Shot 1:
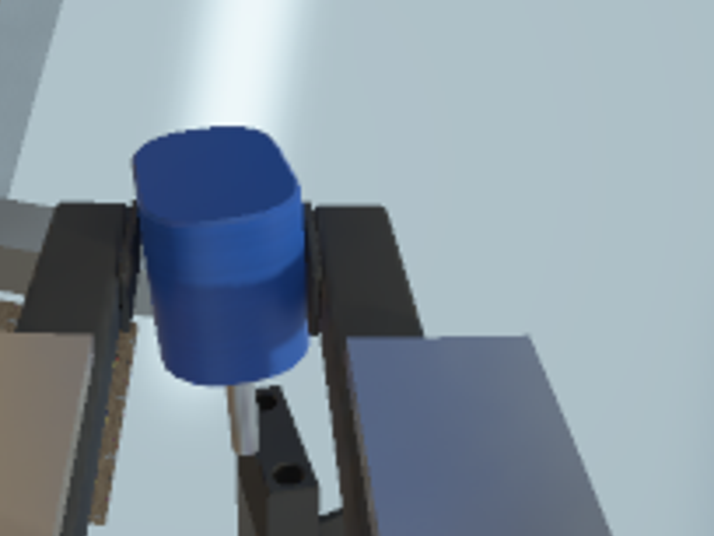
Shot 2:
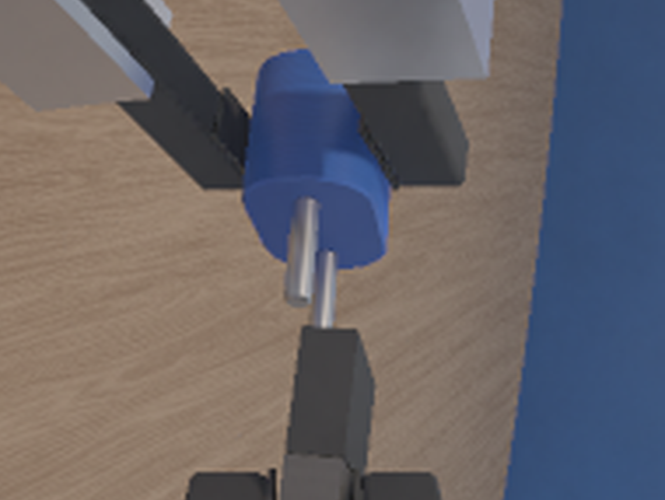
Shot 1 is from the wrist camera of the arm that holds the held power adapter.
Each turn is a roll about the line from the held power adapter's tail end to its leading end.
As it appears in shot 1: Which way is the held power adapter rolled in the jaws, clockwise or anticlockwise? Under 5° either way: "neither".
Anticlockwise
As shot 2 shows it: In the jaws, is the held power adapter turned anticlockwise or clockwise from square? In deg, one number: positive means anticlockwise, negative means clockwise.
-9
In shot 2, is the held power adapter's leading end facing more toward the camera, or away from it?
Toward
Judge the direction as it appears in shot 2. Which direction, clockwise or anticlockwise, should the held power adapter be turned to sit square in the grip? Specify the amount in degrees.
9° anticlockwise
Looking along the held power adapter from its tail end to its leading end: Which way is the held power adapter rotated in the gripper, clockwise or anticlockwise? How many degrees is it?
9° anticlockwise
